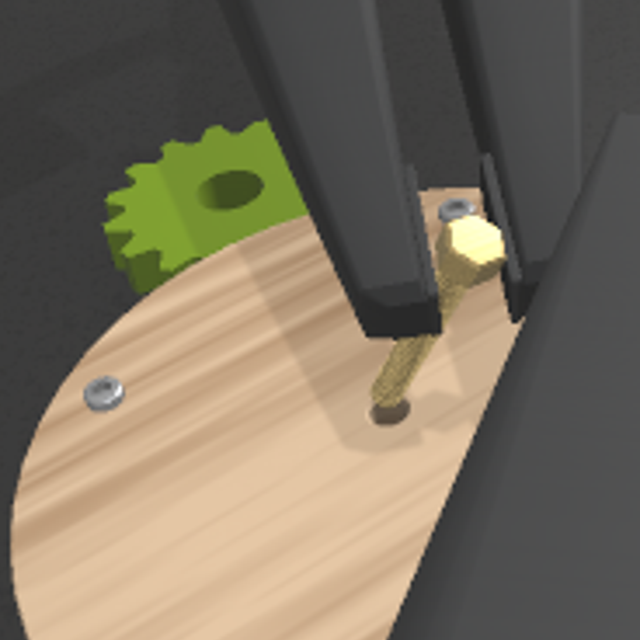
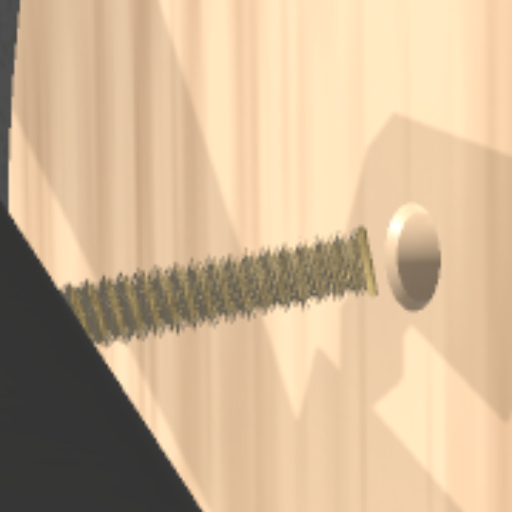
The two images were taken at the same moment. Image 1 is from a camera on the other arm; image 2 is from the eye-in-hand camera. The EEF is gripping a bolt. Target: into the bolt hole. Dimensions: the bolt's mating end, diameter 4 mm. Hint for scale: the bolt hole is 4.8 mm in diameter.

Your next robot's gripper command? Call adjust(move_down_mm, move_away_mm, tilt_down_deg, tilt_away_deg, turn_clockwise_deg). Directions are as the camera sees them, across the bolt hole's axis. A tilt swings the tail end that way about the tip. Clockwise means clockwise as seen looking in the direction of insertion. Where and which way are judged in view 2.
adjust(-0.1, 0.1, -9, -28, 0)
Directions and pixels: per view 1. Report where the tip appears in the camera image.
[385, 394]
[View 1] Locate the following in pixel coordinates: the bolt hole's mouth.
[387, 410]
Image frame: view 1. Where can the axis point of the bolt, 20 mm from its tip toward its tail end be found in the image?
[437, 306]
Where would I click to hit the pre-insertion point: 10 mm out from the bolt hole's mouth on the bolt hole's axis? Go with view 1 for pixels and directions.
[376, 349]
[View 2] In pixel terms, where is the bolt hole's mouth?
[412, 257]
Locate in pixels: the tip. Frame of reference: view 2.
[371, 260]
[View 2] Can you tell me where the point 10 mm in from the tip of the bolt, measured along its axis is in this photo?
[182, 296]
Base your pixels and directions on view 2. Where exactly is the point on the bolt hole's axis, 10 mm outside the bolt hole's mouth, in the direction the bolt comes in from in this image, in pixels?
[239, 264]
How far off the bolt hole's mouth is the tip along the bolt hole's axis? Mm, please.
2 mm
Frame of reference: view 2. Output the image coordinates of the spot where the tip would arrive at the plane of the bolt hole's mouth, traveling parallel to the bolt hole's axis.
[413, 259]
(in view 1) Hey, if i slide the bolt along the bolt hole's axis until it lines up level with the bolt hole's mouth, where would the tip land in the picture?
[387, 409]
